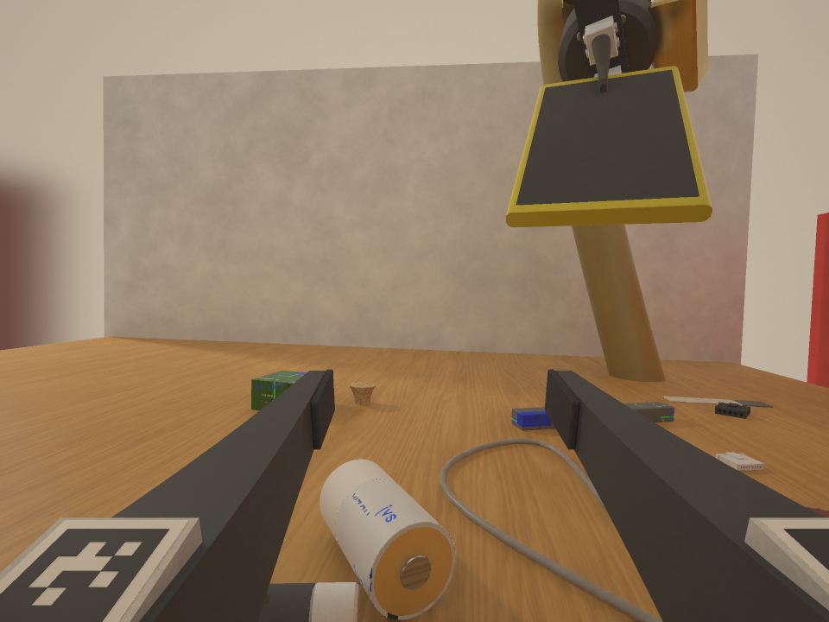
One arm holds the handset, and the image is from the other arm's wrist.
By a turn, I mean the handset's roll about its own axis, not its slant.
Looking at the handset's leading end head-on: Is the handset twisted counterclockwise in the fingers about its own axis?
No

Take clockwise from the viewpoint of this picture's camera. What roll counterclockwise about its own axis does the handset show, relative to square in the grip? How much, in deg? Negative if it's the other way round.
-12

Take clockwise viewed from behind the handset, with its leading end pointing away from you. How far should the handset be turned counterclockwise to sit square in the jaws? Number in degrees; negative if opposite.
-12

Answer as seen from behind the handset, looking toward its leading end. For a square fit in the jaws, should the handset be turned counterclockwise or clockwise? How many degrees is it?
Clockwise, 12 deg
